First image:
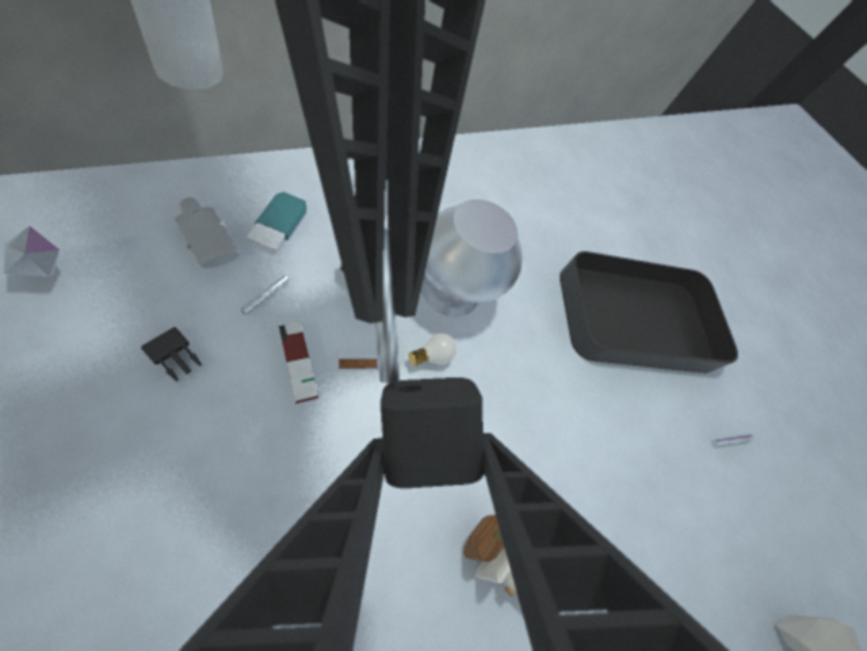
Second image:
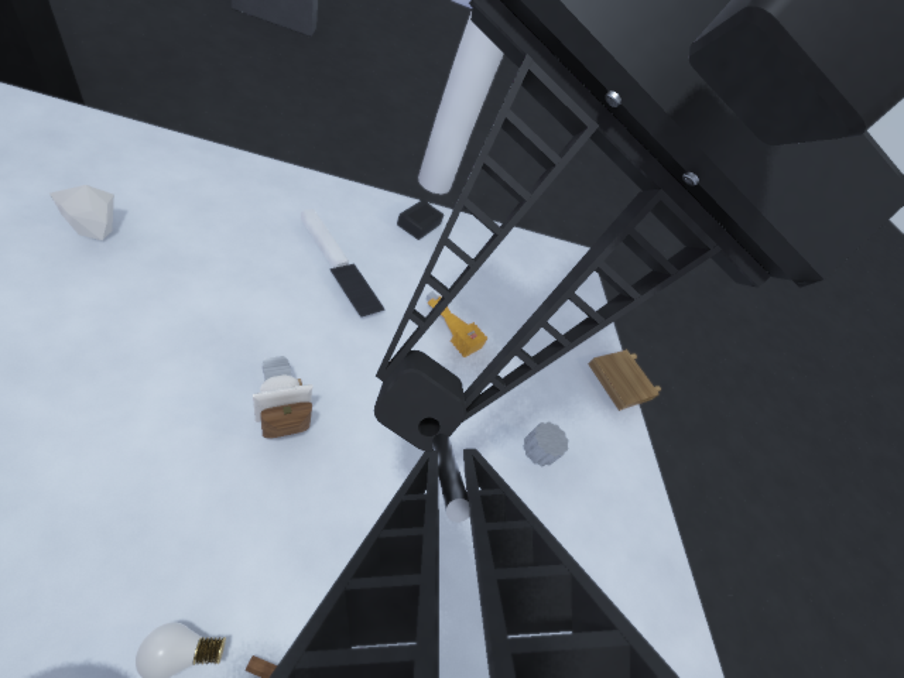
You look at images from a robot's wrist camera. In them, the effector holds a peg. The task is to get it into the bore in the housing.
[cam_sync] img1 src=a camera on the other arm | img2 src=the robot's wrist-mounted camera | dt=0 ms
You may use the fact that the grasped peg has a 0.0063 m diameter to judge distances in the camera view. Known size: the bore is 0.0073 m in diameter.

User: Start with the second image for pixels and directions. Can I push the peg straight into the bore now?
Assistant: No. Tilt the peg's back end 5° left and 6° farther from the camera, pivoting on its tip. Move the peg 4.1 mm left and 4.1 mm closer to the camera. Then guide it straight in.
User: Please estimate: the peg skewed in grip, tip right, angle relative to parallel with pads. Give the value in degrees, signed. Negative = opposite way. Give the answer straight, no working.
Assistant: -6
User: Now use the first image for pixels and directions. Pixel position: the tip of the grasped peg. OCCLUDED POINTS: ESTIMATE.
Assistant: (389,378)
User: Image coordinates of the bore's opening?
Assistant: (409,387)
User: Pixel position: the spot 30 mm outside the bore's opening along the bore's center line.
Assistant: (404,284)
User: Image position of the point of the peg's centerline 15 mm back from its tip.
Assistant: (385,329)
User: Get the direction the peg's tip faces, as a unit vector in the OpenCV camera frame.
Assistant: [0.04, 0.95, 0.32]
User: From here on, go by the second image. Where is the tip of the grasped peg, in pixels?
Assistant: (441,442)
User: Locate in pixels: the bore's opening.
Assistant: (429,427)
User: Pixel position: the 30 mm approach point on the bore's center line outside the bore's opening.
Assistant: (427,477)
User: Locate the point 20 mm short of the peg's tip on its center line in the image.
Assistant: (448,468)
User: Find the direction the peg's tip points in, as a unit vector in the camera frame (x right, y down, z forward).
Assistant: [-0.12, -0.16, 0.98]
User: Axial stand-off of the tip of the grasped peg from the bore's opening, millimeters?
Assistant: 2.9 mm
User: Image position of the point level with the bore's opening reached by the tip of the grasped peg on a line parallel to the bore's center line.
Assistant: (441,438)
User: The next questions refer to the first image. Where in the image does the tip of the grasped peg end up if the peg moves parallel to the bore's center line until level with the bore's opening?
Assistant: (390,388)
